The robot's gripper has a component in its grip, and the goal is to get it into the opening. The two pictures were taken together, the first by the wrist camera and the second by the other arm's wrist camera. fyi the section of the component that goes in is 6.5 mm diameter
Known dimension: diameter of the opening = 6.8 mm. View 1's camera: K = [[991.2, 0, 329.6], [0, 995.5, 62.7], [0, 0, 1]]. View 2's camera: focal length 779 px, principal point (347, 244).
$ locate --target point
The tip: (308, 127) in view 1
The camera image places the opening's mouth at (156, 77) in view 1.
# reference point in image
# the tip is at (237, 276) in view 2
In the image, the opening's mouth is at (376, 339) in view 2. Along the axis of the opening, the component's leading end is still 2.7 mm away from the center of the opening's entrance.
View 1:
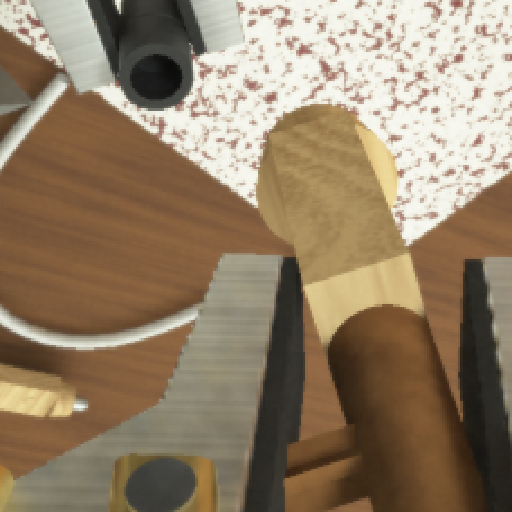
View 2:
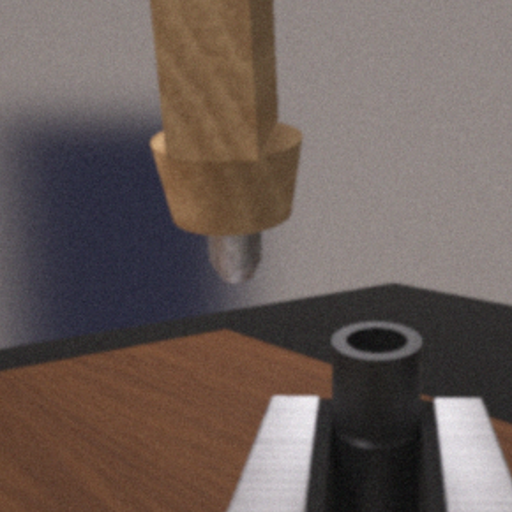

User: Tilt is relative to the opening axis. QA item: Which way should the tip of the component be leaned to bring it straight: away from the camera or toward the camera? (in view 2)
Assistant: The tip should be leaned 5.9° toward the camera.
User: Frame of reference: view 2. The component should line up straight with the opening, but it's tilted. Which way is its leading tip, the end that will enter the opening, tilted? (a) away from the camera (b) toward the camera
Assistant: a
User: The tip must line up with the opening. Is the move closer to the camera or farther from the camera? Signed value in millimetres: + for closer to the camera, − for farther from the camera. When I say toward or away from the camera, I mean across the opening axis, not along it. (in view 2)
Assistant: +14.2
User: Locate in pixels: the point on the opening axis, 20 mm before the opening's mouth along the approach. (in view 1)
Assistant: (161, 157)
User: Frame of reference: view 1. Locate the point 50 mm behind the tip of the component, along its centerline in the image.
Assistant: (382, 355)
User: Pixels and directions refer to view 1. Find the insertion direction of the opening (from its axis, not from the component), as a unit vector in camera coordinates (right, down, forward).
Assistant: [-0.18, -0.44, 0.88]
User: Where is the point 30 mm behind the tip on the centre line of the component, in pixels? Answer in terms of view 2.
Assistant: (219, 27)
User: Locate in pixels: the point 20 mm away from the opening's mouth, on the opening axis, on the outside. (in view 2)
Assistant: (377, 158)
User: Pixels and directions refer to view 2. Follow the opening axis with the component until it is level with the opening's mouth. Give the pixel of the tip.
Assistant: (238, 296)
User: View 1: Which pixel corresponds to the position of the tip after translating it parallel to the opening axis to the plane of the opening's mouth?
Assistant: (305, 117)
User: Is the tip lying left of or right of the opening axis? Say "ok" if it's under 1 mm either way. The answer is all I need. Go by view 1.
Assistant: right
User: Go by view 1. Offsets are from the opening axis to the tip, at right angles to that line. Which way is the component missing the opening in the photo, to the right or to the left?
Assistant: It's missing it to the right.
